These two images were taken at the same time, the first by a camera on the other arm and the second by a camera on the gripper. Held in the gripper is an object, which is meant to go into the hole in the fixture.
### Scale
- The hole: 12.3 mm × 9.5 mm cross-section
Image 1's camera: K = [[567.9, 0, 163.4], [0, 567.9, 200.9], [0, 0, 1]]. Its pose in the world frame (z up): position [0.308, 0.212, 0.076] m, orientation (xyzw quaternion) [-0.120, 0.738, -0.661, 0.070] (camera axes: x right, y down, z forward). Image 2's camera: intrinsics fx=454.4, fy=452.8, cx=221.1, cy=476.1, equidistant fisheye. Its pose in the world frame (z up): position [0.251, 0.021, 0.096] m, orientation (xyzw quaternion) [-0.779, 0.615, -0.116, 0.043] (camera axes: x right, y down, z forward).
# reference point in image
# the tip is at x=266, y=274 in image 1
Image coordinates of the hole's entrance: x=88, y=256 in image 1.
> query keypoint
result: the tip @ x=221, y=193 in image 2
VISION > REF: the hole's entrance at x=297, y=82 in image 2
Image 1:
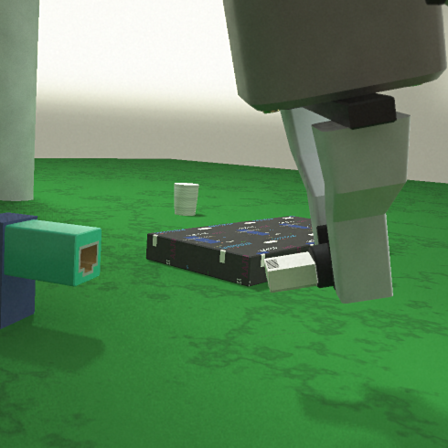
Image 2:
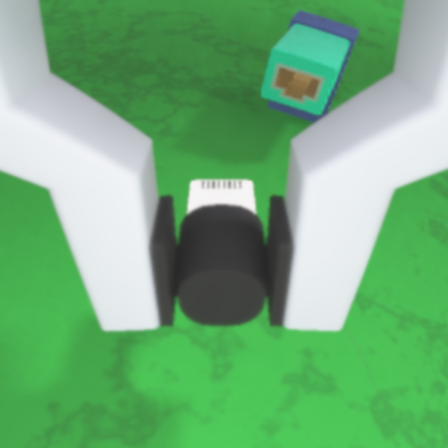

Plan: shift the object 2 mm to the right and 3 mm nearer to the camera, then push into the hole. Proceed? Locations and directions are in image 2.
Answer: No. That move goes the wrong way. Swing the object's rear end 13 deg to the left and 17 deg further from the camera, pivoting on its tip. Roll it 10 deg clockwise, as seen from its rear end. Shift the object 2 mm to the right and 3 mm further from the camera. Then guide it straight in.
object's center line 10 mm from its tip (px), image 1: x=297, y=269
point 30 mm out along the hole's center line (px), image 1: x=163, y=267
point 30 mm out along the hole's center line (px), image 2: x=272, y=124
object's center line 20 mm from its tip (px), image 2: x=221, y=249
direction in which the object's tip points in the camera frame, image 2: [0.00, -0.90, 0.44]
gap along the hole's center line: 67 mm
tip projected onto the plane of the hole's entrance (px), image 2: x=294, y=73
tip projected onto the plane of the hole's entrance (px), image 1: x=87, y=249
